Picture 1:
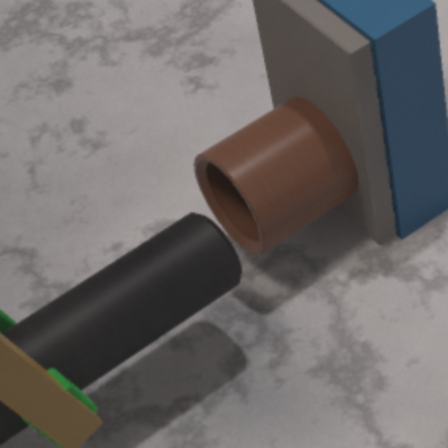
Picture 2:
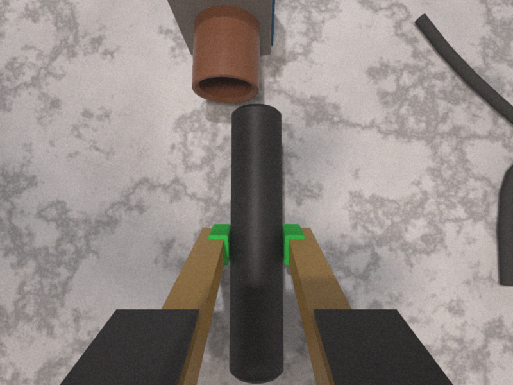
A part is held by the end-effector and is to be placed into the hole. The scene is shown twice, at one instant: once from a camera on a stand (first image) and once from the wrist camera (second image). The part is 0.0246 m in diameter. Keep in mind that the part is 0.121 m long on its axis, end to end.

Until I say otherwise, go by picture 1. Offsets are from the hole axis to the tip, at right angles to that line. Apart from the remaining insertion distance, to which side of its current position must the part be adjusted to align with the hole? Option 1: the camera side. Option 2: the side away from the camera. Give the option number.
2
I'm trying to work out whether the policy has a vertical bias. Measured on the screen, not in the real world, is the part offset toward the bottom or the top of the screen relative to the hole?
Bottom
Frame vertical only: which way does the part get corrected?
Toward the top
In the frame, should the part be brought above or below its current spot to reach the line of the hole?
Above
